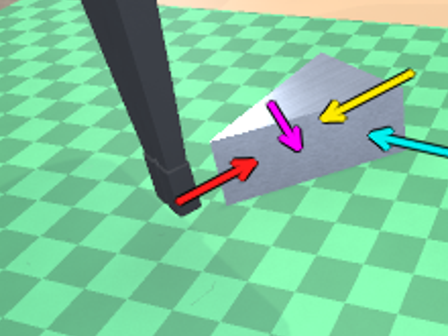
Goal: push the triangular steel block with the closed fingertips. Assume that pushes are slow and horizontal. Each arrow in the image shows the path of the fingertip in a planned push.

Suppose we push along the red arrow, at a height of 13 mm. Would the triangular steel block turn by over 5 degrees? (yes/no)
no
